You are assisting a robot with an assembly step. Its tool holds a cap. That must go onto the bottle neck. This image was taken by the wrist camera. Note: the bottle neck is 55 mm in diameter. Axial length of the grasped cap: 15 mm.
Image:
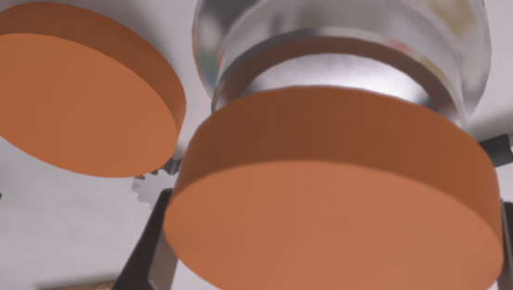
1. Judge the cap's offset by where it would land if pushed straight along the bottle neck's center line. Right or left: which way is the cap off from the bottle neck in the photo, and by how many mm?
Right, 1.7 mm
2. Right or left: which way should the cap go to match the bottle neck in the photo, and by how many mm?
Left, 1.7 mm
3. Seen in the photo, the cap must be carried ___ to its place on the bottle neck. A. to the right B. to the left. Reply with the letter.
B
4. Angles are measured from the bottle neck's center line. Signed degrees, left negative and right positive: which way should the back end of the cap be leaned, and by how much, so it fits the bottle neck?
+4°
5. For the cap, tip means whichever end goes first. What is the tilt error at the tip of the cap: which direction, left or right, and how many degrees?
Right, 4°
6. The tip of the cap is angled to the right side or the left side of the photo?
It is angled to the right side.
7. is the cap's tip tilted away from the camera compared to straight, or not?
no
